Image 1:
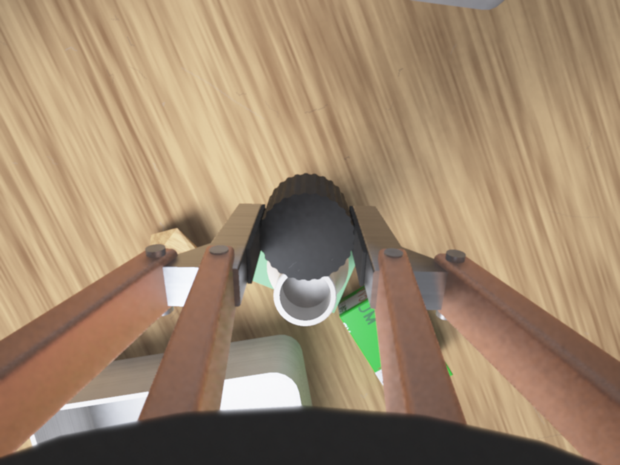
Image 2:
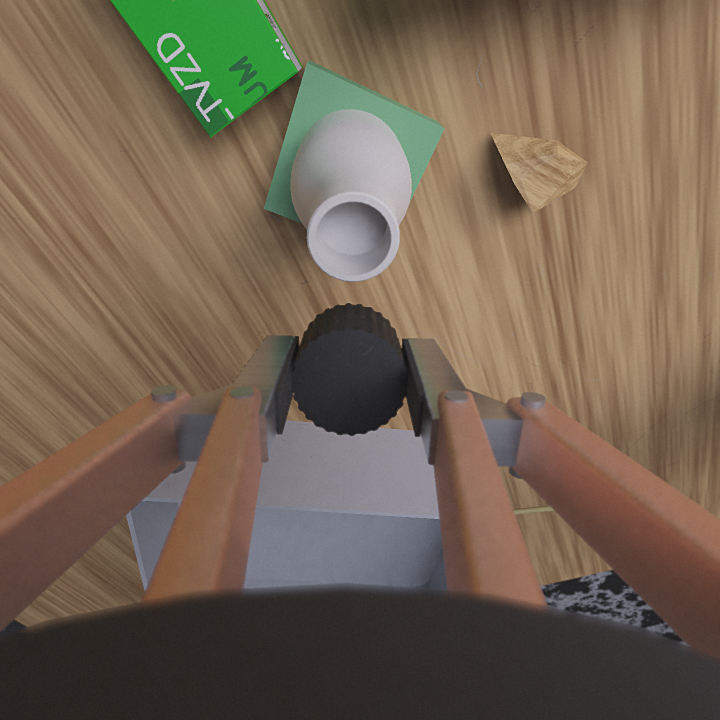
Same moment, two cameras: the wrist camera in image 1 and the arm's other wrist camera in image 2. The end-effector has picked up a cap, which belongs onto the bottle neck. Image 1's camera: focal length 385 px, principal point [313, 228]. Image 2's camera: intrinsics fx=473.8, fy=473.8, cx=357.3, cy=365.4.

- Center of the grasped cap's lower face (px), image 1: [307, 212]
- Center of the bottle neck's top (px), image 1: [305, 296]
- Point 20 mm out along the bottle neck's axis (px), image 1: [303, 315]
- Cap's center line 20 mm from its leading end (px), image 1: [306, 234]
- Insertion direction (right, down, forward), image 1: [0.01, -0.15, 0.99]
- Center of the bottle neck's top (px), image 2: [353, 240]
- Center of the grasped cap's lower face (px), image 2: [350, 351]
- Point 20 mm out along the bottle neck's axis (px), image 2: [354, 272]
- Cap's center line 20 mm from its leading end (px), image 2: [349, 378]
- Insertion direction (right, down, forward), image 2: [-0.02, -0.59, 0.81]
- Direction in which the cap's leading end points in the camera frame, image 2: [-0.01, -0.38, 0.93]
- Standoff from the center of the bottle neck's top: 3.6 mm
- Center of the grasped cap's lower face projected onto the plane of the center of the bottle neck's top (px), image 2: [350, 344]
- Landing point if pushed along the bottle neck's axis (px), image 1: [307, 211]
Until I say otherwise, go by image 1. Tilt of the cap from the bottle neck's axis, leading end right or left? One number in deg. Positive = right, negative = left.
-1
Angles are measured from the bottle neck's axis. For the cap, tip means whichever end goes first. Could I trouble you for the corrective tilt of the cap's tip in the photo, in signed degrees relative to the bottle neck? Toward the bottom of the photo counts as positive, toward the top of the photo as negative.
+14°
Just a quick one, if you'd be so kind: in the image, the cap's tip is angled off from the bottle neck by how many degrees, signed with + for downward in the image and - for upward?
-14°
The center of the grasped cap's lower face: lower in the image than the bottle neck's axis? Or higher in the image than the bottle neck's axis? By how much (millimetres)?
Higher, 32.7 mm
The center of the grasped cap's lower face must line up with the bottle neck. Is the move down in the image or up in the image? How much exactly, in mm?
Down, 32.7 mm
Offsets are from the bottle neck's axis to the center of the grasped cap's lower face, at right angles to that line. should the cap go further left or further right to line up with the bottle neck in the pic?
further left
